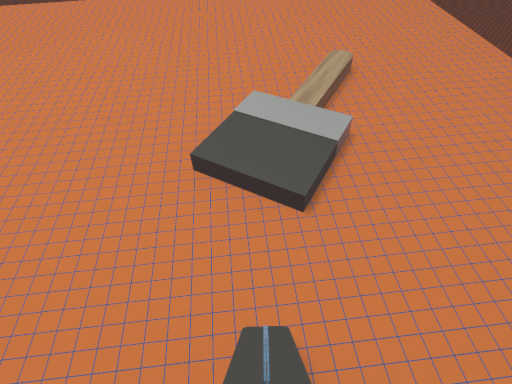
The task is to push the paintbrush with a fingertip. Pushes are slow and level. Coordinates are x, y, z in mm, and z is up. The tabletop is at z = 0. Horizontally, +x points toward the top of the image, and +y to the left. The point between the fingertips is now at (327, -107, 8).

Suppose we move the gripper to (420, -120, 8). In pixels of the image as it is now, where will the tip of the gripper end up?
(287, 157)

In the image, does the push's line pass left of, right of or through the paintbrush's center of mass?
Through it

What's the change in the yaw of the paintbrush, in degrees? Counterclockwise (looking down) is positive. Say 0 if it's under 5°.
0

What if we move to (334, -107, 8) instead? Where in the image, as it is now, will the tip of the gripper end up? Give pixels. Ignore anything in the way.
(265, 312)

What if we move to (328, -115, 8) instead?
(288, 328)
